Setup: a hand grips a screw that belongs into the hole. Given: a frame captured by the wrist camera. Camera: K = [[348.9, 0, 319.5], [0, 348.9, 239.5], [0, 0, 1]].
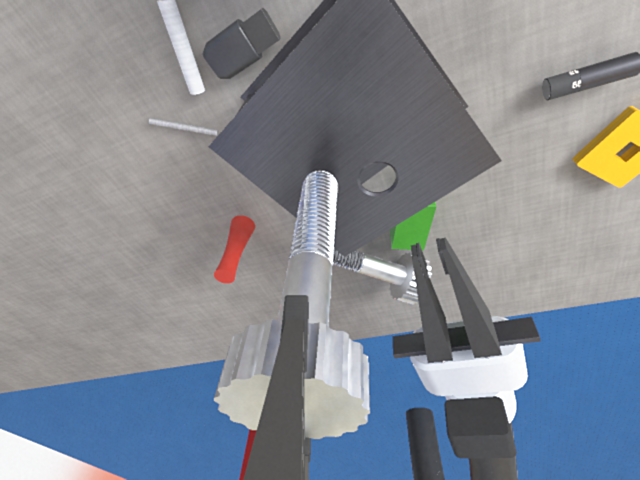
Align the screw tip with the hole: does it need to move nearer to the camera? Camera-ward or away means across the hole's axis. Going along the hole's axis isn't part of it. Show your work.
Leading end at (320, 184), hole at (377, 179)
Gap along the axis ≈ 8.4 mm
Pushed straight in, it lands at (321, 176)
Its miss has a component of 2.5 px nearer to the camera
Scale that way ≈ 1.45 px/mm
Offset = 2.5 / 1.45 = 1.7 mm
=> no
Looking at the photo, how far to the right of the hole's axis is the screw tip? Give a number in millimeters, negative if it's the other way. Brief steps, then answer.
Leading end at (320, 184), hole at (377, 179)
Gap along the axis ≈ 8.4 mm
Pushed straight in, it lands at (321, 176)
Its miss has a component of 56.2 px to the left
Scale that way ≈ 1.7 px/mm
Offset = 56.2 / 1.7 = 33.1 mm
=> -33.1
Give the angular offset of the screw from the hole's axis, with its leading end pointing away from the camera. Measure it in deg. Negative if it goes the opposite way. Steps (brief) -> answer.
Leading end at (320, 184)
50 mm back along its center line: (313, 244)
If it were straight, that would be at (313, 244)
The difference has a component of 0.0 px further from the camera
At about 1.56 px/mm, that's 0.0 / 1.56 = 0.0 mm
Its rear end leans asin(0.0 / 50) = 0° that way
=> 0
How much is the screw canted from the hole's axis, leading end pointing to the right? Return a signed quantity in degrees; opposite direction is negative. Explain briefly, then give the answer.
Leading end at (320, 184)
50 mm back along its center line: (313, 244)
If it were straight, that would be at (313, 244)
The difference has a component of 0.0 px to the left
At about 2.12 px/mm, that's 0.0 / 2.12 = 0.0 mm
Its rear end leans asin(0.0 / 50) = 0° that way
=> 0
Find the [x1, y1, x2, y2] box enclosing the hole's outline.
[359, 163, 395, 194]
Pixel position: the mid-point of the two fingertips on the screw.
(300, 358)
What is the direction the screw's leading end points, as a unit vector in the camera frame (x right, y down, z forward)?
[0.07, -0.67, 0.73]
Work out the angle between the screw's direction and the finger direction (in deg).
7°
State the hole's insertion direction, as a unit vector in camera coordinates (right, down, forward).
[0.07, -0.67, 0.73]
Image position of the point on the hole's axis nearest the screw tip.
(378, 187)
